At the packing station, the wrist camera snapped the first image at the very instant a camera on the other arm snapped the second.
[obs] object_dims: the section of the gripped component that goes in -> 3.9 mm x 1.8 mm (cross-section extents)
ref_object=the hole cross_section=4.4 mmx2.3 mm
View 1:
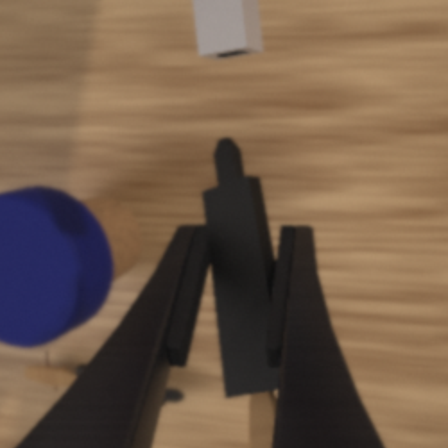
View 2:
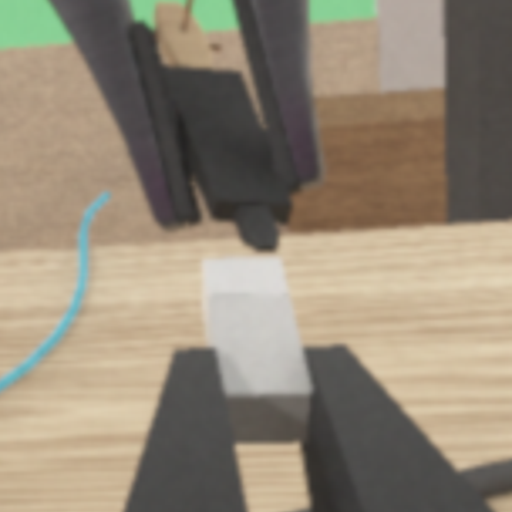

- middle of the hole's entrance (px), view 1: [231, 53]
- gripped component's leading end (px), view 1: [223, 139]
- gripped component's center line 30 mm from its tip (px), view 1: [257, 363]
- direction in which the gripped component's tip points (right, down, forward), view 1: [-0.17, -0.97, 0.19]
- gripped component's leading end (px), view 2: [267, 249]
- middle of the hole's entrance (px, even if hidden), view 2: [241, 282]
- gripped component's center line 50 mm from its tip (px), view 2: [171, 12]
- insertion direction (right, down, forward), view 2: [0.00, 0.52, -0.85]
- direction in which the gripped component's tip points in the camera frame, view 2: [0.16, 0.66, -0.73]
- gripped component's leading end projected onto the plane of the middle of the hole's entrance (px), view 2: [278, 298]
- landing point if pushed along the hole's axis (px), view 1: [215, 59]

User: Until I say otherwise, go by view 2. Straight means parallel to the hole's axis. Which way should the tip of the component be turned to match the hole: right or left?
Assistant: Left

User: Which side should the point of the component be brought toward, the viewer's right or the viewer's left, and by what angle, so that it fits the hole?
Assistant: The viewer's left, 6°

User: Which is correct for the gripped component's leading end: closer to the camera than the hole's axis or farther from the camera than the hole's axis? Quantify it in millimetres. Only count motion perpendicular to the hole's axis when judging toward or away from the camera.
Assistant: farther, 2.4 mm

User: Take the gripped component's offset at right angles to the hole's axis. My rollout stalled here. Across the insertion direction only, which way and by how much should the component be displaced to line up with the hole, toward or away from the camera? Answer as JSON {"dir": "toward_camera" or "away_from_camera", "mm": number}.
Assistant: {"dir": "toward_camera", "mm": 2.4}

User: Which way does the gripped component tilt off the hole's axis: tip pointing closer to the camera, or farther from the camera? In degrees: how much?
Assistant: farther, 12 degrees

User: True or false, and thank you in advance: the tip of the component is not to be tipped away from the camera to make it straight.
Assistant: True

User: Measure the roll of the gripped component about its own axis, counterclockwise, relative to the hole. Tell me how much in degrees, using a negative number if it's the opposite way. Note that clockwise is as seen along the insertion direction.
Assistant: 10

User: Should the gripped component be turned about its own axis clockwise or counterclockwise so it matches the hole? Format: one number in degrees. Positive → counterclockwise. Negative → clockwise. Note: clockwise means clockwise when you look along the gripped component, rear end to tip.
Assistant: -10

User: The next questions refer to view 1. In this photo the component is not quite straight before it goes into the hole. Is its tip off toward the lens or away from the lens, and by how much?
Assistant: Away from the lens, 14°

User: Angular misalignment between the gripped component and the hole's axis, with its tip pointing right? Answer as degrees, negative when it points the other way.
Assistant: -2
